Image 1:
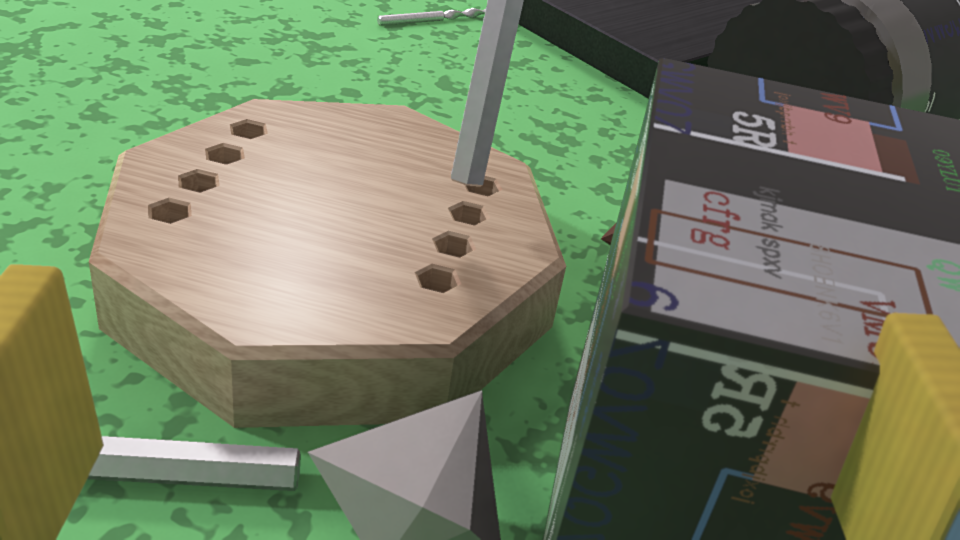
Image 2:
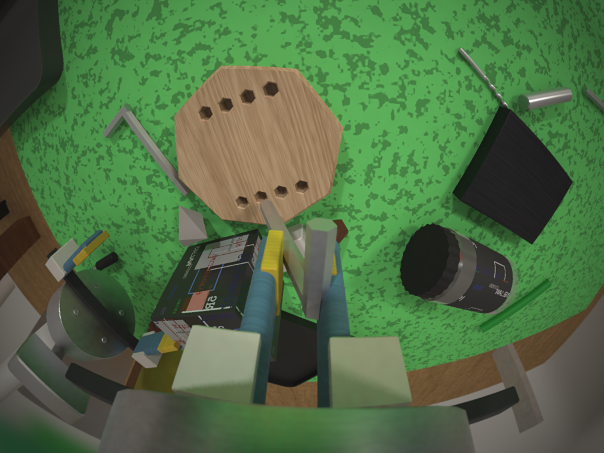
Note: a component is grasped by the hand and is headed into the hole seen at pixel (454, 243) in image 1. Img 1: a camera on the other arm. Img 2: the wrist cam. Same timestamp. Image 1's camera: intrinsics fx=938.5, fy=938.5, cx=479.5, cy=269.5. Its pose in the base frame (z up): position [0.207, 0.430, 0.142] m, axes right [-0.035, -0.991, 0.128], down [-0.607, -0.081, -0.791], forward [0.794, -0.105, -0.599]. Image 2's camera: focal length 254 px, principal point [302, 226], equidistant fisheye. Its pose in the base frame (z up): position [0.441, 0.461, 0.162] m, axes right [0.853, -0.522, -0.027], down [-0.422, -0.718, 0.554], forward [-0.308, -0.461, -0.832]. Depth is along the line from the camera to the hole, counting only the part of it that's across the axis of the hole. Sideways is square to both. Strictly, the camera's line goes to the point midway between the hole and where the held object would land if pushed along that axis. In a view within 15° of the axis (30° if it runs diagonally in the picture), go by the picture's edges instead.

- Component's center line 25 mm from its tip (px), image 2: [275, 224]
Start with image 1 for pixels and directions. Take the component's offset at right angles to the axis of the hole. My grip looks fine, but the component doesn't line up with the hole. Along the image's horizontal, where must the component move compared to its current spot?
To the left of it.
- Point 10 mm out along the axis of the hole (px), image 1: [459, 206]
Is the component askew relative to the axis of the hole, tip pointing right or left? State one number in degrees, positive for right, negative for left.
-4
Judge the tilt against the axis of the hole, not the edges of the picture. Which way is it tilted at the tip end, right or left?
left
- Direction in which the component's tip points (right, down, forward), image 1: [-0.21, 0.93, 0.29]
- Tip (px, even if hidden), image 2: [265, 205]
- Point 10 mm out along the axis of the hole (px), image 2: [258, 205]
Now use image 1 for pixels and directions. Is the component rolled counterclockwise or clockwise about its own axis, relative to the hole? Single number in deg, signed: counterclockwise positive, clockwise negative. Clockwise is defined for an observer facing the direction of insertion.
-19
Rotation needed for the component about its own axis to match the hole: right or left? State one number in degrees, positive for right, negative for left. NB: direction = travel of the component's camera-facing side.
+19
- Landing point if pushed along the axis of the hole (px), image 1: [459, 230]
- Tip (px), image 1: [466, 182]
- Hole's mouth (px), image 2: [260, 197]
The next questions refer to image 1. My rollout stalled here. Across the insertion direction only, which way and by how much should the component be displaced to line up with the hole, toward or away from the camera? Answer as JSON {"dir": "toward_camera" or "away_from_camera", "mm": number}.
{"dir": "toward_camera", "mm": 5.5}
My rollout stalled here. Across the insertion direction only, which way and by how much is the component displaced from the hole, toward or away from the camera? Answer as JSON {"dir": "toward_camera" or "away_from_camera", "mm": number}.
{"dir": "away_from_camera", "mm": 5.5}
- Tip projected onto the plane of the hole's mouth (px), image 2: [268, 195]
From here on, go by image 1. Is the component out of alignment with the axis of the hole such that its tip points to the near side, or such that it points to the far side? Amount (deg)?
20 degrees to the near side
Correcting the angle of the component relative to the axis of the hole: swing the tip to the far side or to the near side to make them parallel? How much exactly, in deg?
20 degrees to the far side
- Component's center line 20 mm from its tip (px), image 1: [485, 91]
